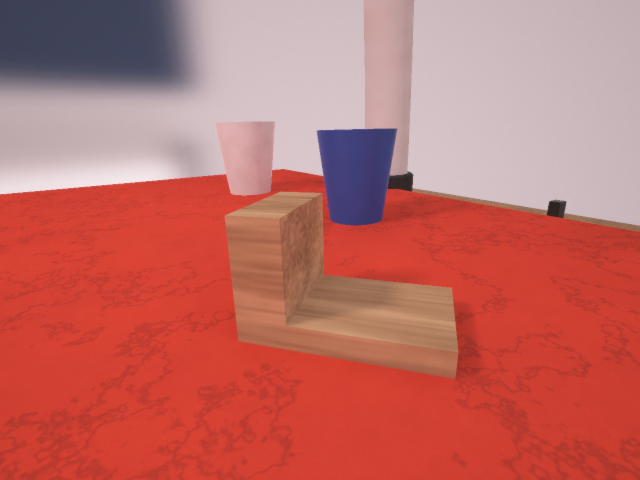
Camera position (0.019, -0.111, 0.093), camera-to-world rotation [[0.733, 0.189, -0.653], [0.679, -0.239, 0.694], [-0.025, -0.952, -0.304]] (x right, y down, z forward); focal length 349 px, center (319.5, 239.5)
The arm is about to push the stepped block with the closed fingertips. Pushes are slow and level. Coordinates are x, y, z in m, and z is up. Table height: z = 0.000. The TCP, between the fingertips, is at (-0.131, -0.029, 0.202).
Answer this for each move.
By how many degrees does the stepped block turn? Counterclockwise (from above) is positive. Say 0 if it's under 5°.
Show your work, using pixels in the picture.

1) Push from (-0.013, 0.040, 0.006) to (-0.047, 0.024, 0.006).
Center of mass: (316, 280)
Path: (505, 333) to (417, 321)
The line of the push goes through the center of mass.
That leaves almost no lever to turn it.
Answer: 0
